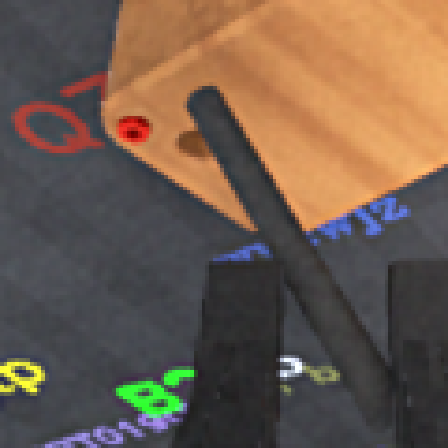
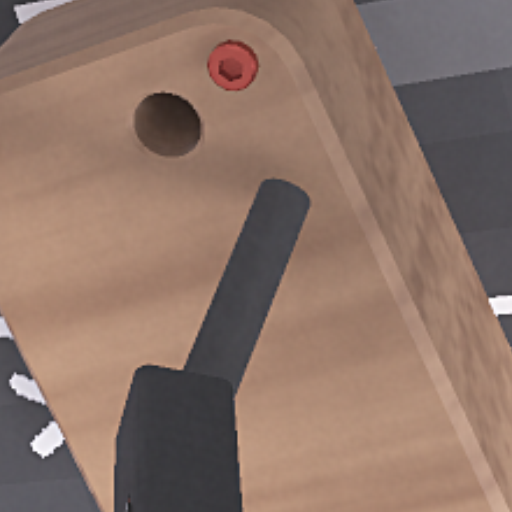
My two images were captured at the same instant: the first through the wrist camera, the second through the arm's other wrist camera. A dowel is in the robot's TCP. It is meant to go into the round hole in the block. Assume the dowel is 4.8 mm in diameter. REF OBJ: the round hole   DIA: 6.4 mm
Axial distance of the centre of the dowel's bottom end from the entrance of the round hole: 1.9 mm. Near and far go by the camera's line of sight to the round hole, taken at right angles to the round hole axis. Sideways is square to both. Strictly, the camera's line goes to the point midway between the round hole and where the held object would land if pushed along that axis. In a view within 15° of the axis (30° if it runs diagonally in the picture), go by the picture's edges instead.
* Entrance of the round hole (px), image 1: (200, 146)
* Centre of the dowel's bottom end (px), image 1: (202, 98)
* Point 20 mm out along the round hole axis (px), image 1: (185, 281)
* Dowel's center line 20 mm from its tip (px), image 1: (274, 220)
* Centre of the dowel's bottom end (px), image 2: (285, 195)
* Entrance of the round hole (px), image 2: (165, 127)
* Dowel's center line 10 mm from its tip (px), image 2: (246, 289)
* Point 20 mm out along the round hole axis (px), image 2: (97, 232)
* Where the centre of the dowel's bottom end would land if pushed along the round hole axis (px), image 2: (289, 185)
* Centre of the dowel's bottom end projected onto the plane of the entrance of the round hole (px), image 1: (203, 87)
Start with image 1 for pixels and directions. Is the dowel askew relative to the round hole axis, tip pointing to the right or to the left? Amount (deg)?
29 degrees left
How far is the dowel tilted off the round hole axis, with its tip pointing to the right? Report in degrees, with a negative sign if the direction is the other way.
-29
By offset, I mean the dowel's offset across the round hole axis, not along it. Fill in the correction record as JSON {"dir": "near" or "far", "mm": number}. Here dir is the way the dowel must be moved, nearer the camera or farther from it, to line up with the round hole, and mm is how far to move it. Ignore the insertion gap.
{"dir": "far", "mm": 12.2}
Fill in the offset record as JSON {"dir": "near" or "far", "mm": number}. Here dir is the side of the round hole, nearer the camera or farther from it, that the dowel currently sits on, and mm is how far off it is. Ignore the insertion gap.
{"dir": "near", "mm": 12.2}
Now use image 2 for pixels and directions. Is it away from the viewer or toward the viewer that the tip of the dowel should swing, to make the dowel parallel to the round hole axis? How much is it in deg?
29 degrees away
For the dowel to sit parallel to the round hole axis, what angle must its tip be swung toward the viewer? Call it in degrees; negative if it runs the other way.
-29
